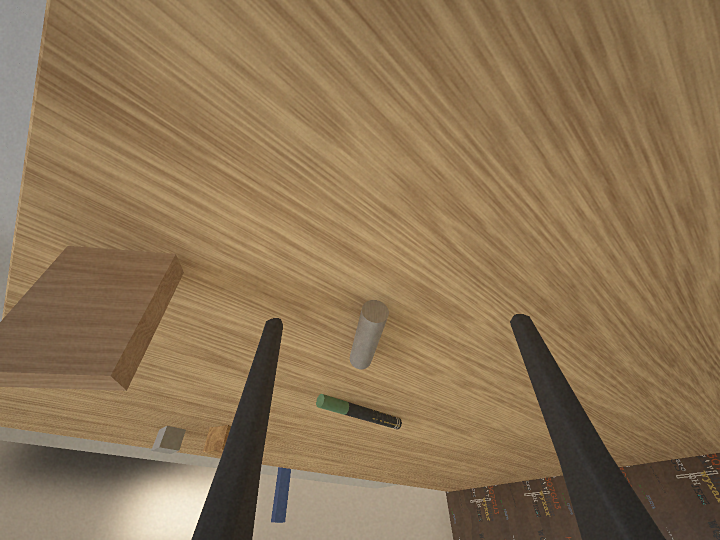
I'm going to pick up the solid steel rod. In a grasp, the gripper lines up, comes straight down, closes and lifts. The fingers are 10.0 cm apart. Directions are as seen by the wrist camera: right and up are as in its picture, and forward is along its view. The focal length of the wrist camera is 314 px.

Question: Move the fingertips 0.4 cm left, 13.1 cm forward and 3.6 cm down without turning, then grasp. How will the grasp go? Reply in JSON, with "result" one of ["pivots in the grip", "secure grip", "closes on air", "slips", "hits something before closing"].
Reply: {"result": "secure grip"}
